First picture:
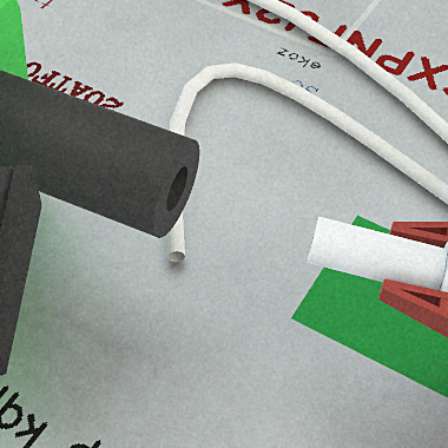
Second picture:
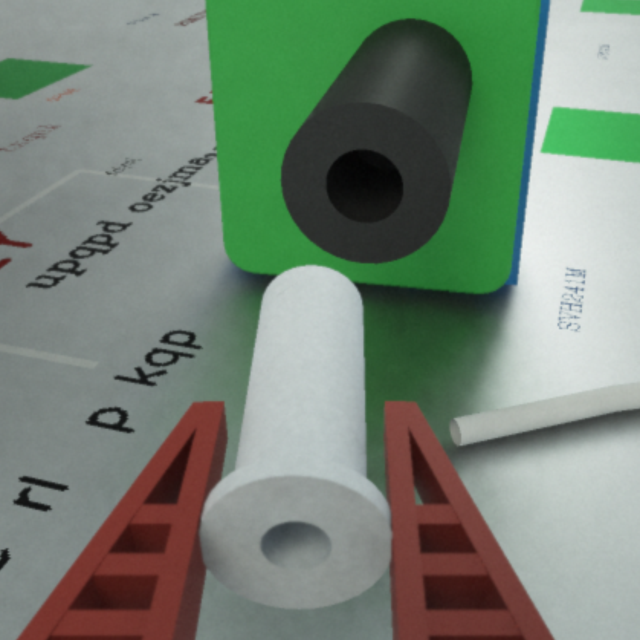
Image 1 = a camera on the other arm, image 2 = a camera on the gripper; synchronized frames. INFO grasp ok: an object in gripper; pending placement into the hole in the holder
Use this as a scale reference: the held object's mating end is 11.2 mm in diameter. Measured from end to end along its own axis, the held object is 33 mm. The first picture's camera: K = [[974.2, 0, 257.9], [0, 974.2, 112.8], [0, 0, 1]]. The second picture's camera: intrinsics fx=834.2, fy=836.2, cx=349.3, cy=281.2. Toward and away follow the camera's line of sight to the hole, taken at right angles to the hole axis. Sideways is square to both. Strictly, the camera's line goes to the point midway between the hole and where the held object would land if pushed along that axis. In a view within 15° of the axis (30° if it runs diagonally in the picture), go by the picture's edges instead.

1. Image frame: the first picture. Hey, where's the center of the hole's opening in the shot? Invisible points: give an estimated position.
(177, 188)
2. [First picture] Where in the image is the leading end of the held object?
(312, 239)
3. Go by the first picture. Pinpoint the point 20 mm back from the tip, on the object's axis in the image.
(395, 260)
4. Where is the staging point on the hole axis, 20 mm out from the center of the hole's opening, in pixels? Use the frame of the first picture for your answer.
(252, 216)
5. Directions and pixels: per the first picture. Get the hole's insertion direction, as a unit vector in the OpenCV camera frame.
[-0.92, -0.32, 0.23]
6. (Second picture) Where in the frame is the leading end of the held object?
(312, 309)
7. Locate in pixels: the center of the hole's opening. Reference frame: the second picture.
(364, 186)
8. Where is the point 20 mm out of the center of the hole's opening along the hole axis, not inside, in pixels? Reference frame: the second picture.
(338, 246)
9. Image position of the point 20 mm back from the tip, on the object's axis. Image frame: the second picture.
(303, 431)
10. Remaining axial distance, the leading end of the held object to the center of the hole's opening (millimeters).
35.7 mm
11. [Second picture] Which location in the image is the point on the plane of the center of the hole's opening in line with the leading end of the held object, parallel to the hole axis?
(365, 187)
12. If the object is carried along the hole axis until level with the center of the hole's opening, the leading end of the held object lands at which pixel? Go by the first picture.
(177, 188)
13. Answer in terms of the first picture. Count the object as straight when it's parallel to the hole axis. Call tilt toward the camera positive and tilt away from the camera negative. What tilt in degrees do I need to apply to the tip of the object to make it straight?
-9°
